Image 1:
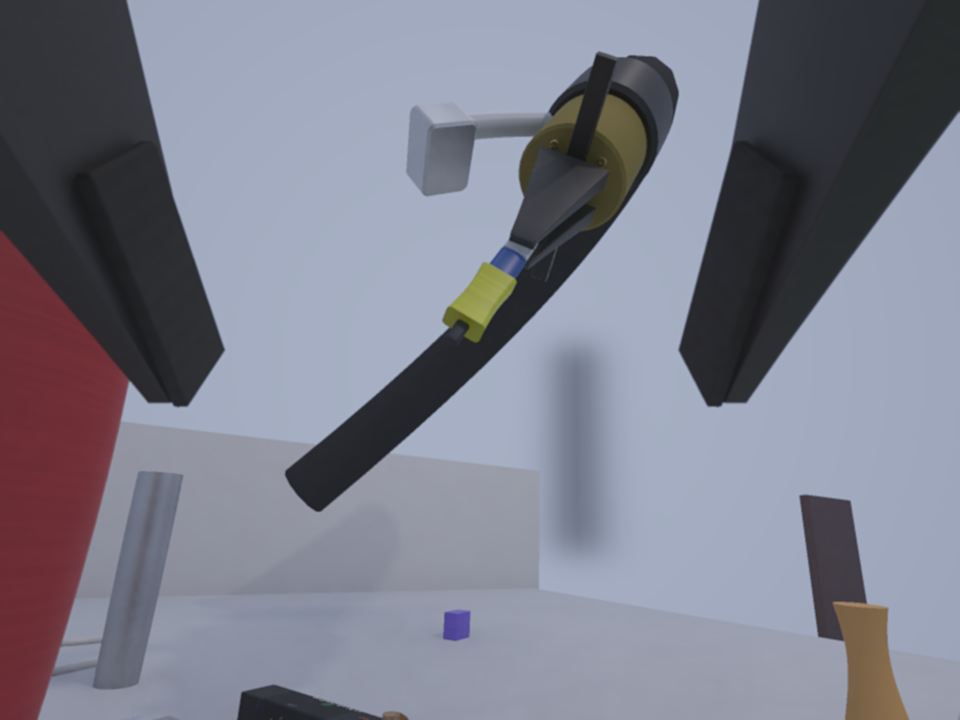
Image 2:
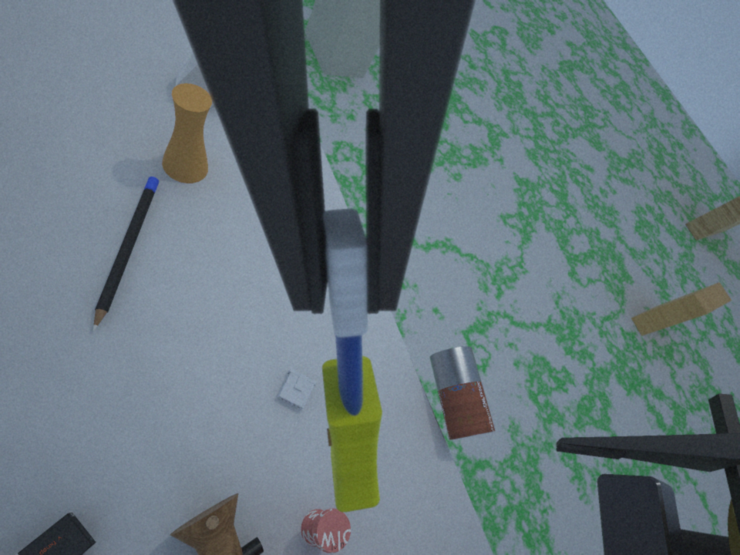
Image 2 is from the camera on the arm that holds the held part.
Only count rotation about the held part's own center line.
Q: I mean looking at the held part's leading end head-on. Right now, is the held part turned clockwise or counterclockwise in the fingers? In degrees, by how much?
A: 10 deg clockwise

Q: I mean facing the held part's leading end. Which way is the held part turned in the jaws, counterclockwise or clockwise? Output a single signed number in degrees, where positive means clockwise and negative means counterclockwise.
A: 10

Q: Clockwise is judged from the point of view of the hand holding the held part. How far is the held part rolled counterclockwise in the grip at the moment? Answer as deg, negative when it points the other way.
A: 10

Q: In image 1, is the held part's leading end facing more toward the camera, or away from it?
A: toward
